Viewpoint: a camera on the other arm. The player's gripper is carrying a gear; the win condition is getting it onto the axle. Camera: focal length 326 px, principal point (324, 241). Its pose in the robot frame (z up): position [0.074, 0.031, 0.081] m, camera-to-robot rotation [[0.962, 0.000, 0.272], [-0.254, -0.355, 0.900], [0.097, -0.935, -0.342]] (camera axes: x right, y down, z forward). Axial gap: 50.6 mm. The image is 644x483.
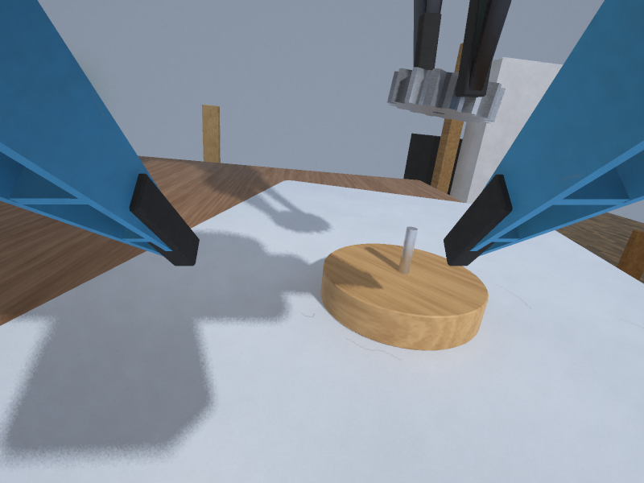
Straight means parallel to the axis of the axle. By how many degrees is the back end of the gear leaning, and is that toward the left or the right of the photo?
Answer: 5°, toward the right.
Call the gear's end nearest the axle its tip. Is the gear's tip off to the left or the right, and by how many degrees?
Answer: The left, 5°
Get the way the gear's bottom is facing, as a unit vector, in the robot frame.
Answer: [-0.09, 0.01, -1.00]
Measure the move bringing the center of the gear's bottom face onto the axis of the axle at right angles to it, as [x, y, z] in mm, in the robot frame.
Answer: [-1.3, 0.2, 0.0]
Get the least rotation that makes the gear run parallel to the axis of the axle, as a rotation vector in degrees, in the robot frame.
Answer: [-1, -5, 0]
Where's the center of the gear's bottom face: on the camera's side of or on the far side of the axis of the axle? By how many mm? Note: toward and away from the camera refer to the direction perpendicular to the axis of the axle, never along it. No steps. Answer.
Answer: 0.6 mm to the far side
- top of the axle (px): (412, 228)
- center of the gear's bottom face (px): (438, 112)
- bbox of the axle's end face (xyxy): [406, 226, 418, 230]
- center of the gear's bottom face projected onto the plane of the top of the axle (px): (415, 228)
